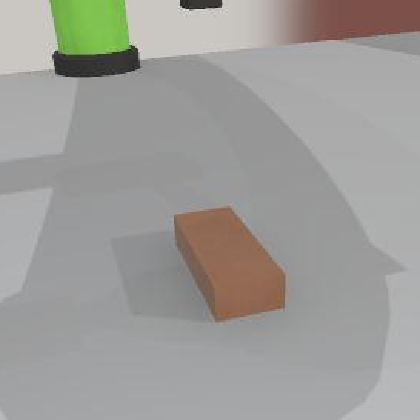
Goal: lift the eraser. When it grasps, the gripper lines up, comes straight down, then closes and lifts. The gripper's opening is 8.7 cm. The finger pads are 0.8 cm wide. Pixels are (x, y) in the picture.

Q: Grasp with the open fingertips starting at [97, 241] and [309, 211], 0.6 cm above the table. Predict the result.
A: It's held firmly, and lifts cleanly.
